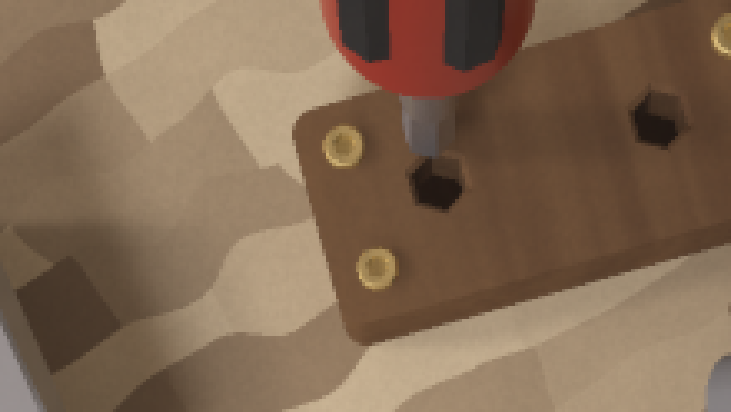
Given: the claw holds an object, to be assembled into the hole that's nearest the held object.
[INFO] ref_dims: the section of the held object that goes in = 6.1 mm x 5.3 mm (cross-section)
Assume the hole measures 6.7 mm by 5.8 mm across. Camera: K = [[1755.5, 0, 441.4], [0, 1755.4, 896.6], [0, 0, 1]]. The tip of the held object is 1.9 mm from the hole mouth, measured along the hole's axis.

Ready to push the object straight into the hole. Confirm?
No. Shift the object 0.9 mm right and 4.5 mm toward the camera. Then push it straight in.
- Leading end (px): [429, 134]
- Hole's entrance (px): [439, 179]
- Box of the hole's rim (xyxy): [412, 152, 466, 206]
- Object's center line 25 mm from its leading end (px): [428, 30]
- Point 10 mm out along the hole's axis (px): [438, 147]
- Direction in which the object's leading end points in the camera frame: [0.00, -0.02, 1.00]
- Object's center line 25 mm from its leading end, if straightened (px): [424, 38]
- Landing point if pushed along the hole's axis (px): [429, 140]
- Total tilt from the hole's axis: 2°
